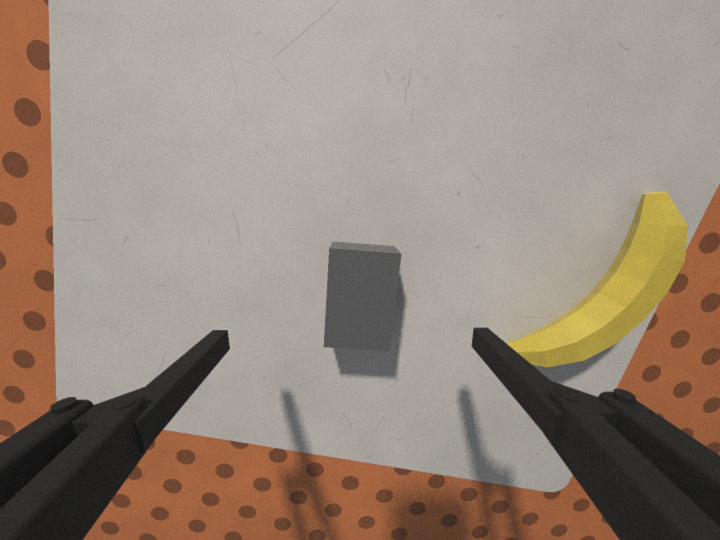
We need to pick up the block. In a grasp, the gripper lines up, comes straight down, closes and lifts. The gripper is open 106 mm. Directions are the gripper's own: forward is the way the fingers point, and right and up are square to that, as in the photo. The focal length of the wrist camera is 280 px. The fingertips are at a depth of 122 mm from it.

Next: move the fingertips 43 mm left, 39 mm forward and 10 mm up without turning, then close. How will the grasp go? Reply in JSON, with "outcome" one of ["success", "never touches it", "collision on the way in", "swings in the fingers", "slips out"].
{"outcome": "collision on the way in"}
